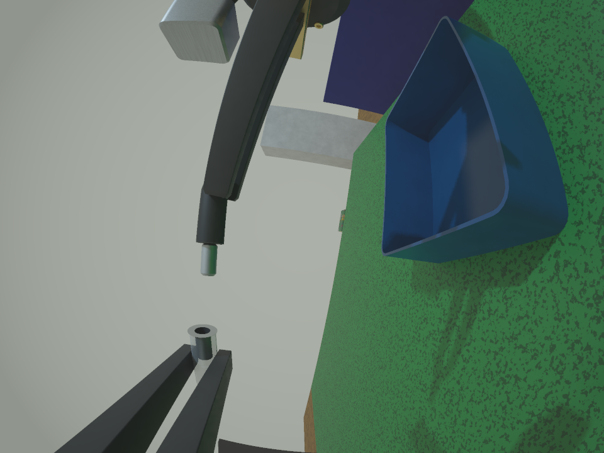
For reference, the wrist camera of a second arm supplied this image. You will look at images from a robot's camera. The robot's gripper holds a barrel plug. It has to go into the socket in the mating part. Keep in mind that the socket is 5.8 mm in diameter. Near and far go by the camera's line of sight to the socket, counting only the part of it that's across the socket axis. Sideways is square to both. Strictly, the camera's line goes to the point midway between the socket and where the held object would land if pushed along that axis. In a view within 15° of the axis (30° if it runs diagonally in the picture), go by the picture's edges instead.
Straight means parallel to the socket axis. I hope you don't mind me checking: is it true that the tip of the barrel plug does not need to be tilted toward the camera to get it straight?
Yes
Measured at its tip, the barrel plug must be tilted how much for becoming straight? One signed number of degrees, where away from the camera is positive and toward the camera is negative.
+10°
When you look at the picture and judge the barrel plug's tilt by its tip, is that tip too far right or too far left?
The tip is too far left.
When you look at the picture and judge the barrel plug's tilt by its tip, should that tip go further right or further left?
The tip should go further right.
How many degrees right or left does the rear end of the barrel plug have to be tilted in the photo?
3° left.
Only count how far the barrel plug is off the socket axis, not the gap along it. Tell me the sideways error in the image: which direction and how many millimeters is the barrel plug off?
Right, 3 mm
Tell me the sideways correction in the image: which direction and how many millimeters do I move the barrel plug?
Left, 3 mm
